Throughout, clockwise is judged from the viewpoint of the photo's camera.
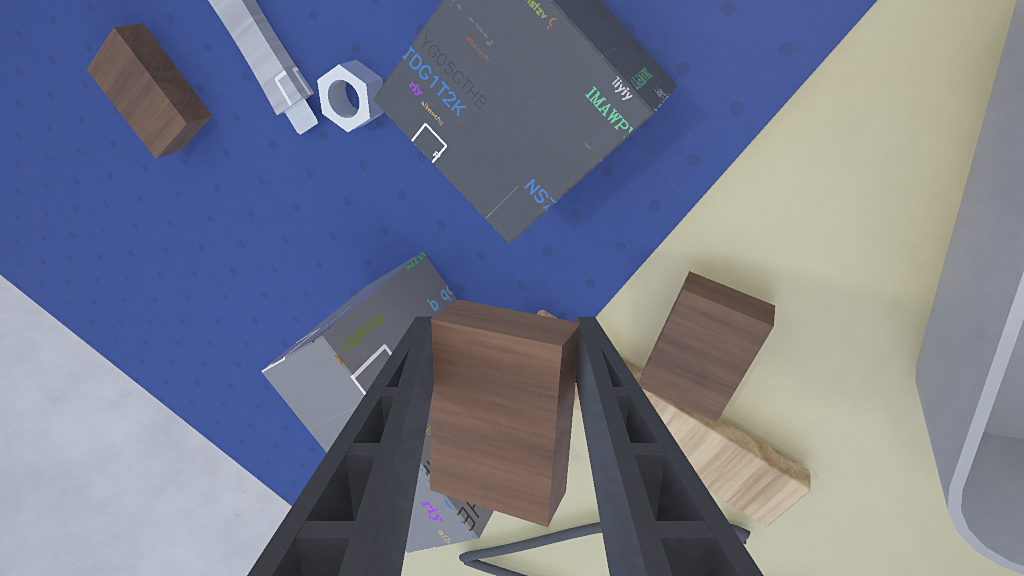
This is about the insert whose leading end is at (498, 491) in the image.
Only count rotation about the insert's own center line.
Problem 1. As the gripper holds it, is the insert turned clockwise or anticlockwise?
Clockwise
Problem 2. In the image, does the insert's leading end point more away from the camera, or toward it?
Away
